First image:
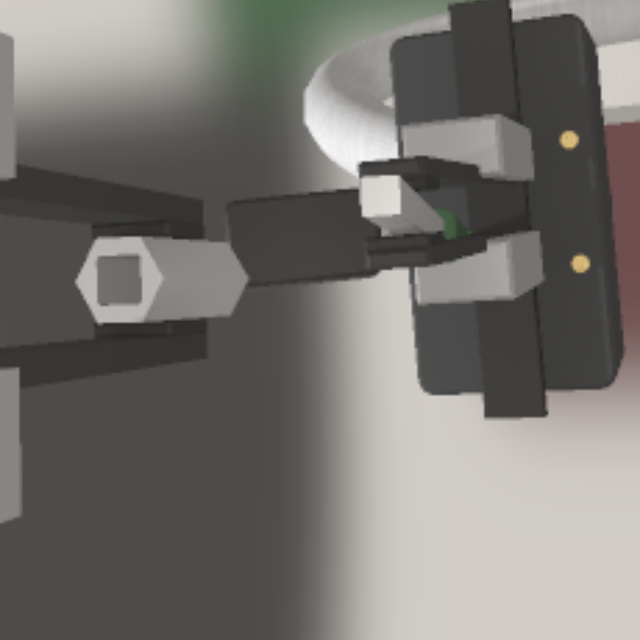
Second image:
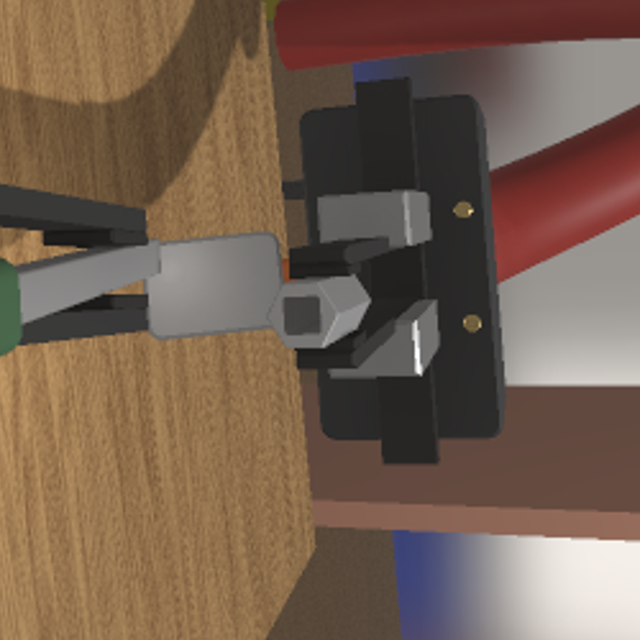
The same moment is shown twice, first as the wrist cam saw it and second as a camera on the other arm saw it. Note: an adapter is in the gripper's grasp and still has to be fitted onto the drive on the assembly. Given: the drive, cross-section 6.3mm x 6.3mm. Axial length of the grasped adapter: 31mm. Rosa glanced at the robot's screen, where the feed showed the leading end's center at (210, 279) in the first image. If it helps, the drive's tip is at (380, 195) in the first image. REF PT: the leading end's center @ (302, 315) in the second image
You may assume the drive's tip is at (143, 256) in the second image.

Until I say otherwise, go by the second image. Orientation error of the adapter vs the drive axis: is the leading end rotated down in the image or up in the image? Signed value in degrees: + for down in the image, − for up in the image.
-2
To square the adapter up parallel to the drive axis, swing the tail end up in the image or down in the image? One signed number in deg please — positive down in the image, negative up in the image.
-2
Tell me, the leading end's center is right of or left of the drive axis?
right
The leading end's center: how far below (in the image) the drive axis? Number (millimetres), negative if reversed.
10.1
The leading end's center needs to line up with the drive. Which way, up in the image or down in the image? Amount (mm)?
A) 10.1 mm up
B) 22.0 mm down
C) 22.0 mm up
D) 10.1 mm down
A
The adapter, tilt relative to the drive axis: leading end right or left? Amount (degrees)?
left, 7°
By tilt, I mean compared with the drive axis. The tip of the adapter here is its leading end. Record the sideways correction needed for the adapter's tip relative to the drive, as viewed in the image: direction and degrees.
Right, 7°
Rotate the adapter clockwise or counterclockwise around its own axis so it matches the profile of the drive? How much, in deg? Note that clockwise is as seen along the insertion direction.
counterclockwise, 2°
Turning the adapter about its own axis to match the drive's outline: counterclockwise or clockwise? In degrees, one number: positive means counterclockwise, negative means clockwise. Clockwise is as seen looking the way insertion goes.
2
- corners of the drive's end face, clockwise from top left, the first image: (359, 177), (399, 174), (401, 214), (361, 217)
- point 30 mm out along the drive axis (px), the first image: (345, 169)
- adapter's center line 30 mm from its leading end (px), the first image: (122, 280)
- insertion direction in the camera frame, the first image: [0.23, 0.10, 0.97]
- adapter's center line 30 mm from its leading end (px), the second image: (337, 301)
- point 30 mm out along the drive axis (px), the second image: (182, 245)
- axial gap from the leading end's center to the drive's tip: 1.6 mm
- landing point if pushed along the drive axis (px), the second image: (300, 316)
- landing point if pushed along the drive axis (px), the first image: (213, 280)
